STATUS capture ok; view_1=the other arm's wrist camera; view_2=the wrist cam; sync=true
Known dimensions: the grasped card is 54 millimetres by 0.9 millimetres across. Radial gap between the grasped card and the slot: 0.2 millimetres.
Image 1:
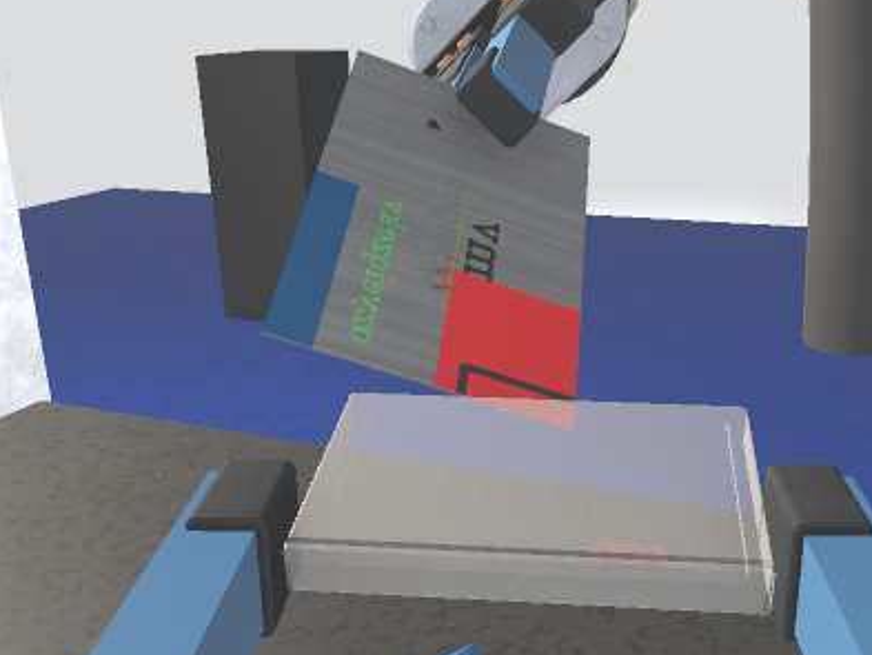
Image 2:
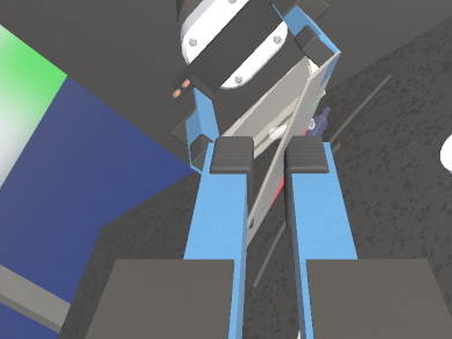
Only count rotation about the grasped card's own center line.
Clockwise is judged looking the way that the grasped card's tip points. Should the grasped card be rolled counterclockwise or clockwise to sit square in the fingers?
Counterclockwise

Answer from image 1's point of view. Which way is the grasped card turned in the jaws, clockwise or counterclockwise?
Counterclockwise

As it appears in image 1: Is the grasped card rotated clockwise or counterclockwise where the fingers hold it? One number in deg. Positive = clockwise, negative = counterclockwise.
-23
